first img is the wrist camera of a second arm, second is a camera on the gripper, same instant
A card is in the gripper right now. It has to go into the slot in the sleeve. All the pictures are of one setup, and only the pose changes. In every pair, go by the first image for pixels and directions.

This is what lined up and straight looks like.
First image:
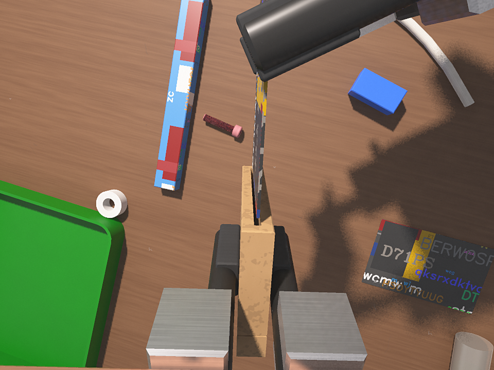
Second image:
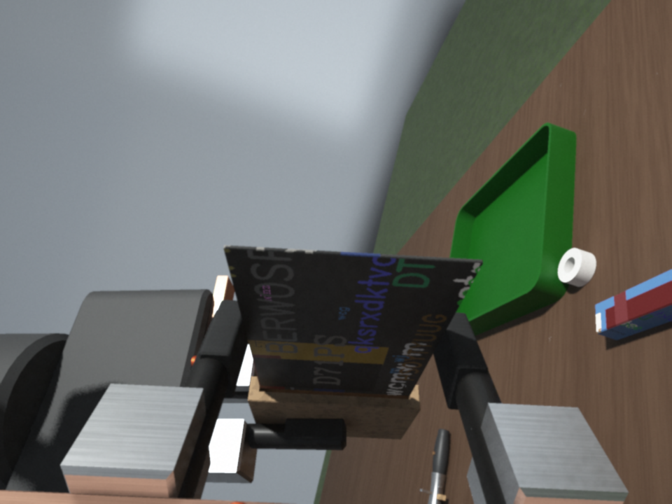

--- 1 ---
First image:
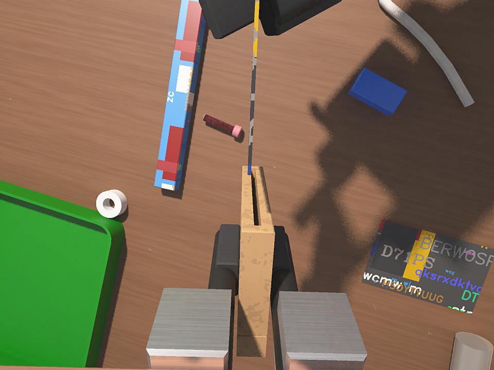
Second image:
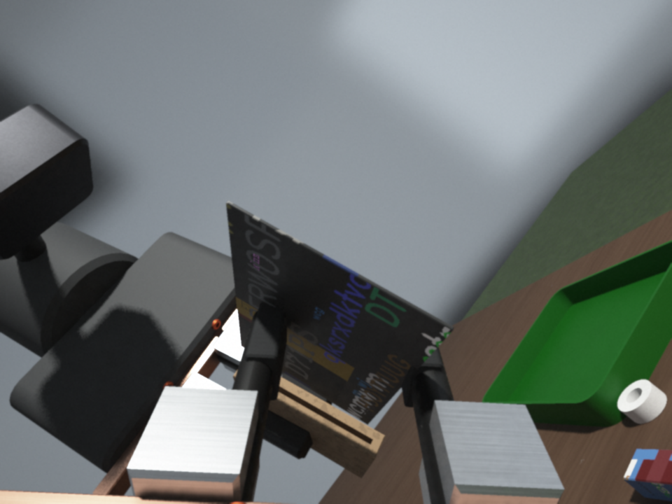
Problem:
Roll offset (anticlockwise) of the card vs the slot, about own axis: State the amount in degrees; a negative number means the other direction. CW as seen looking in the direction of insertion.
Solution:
-1.2
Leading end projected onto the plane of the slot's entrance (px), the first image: [247, 193]
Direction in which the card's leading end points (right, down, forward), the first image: [-0.04, 0.96, 0.26]

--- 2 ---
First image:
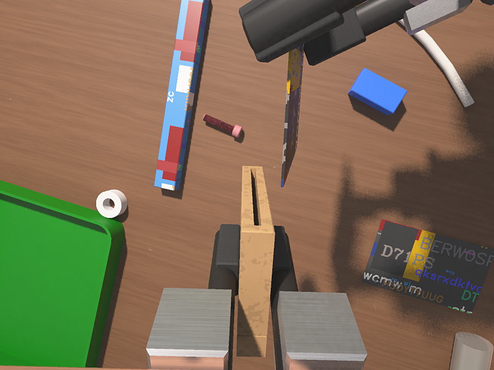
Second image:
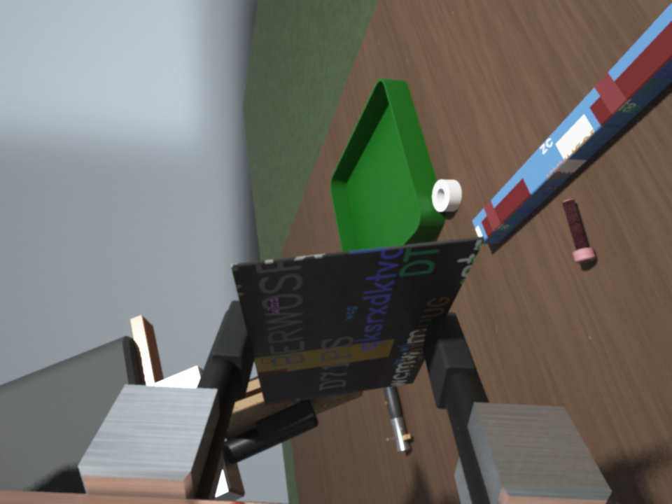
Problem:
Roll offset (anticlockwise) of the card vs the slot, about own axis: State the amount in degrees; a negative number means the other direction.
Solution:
-12.7
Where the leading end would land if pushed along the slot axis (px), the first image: [288, 179]
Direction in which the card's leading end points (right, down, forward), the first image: [-0.02, 0.94, 0.33]

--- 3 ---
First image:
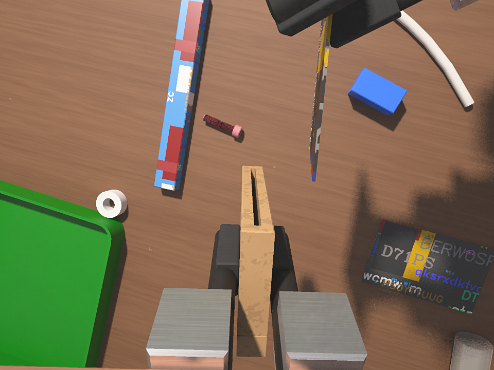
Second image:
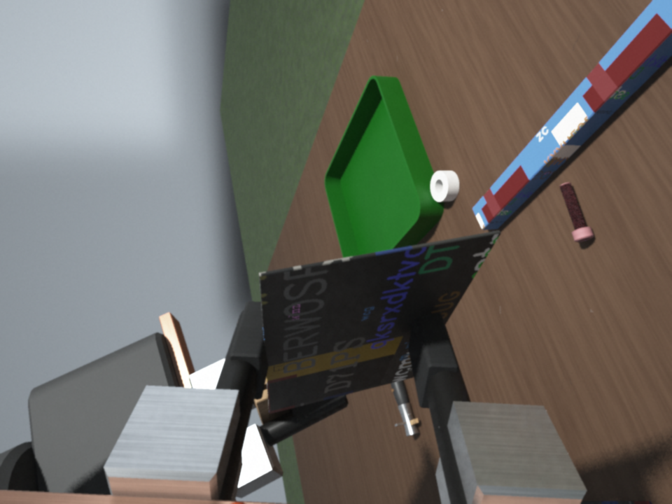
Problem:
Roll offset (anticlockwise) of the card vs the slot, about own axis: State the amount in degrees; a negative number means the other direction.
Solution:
-10.0
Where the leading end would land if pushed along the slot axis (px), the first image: [307, 194]
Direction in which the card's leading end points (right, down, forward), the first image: [-0.04, 0.96, 0.29]
